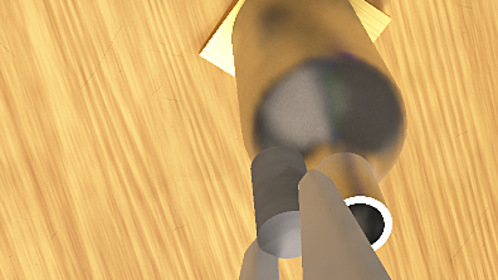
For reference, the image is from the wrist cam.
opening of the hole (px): (357, 226)
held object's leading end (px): (277, 166)
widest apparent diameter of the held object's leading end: 54 px
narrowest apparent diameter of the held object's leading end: 40 px
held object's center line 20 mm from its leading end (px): (289, 226)
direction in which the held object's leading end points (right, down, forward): [-0.09, -0.49, 0.87]
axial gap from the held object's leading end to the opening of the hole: 9.5 mm
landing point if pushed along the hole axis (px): (274, 147)

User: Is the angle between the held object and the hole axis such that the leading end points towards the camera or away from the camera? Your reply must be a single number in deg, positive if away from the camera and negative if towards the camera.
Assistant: -12

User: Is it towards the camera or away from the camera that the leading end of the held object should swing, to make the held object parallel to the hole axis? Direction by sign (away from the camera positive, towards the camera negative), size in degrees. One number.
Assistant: 12

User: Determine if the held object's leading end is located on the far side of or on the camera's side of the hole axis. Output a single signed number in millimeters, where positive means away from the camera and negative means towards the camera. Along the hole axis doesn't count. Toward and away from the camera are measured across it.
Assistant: -31.6
